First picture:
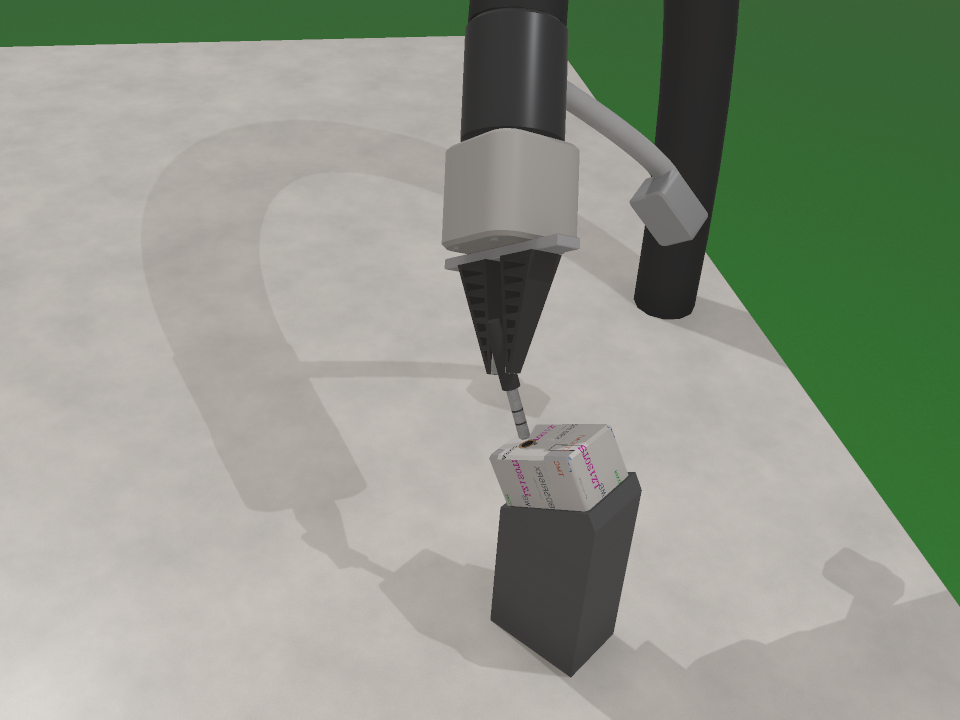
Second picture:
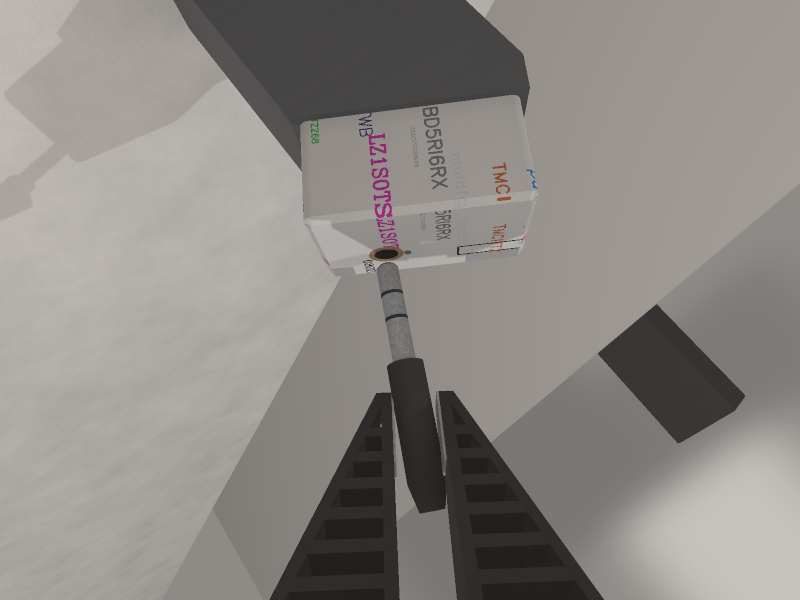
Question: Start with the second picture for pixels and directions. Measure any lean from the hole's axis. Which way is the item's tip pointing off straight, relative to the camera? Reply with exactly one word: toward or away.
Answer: away
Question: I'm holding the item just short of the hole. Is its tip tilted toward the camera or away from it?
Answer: Away from the camera.
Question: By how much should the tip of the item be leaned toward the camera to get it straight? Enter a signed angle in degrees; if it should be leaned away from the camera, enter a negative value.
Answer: 2.8°
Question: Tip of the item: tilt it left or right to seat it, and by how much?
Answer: Right by 5.1°
